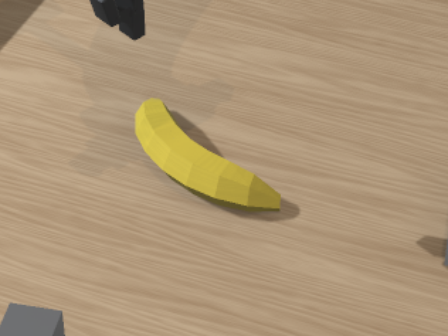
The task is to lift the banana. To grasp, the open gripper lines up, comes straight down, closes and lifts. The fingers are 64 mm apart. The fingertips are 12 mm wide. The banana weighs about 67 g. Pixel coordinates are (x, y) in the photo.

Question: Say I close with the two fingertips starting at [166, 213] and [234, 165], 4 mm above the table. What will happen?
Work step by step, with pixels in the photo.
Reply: Way in: clear.
The fingers overlap it by 23 mm from their tips.
Width at the pads: 32 mm
Once gripped, the pads press on it head-on.
Weight: about 67 g
Center of mass: [189, 156], 21 mm horizontally from the middle of where it's gripped
The pads can hold that.
Answer: It's held firmly, and lifts cleanly.
